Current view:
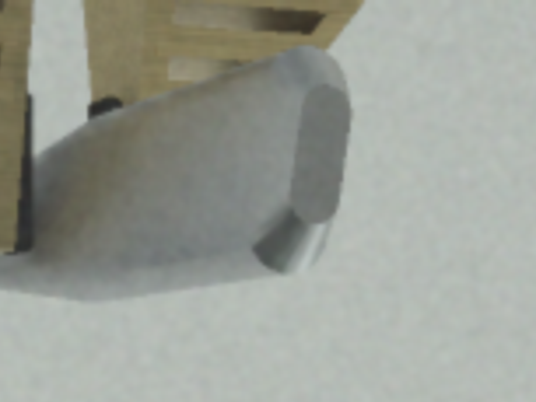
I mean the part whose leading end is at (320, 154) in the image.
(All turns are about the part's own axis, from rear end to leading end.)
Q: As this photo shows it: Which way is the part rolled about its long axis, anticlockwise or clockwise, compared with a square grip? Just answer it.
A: Clockwise
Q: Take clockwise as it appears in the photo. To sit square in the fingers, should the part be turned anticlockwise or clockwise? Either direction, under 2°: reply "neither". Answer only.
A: Anticlockwise
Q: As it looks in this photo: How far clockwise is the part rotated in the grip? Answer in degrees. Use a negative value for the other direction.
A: 7.9
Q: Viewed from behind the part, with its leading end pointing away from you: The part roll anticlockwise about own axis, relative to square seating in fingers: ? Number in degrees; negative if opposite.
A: 7.9
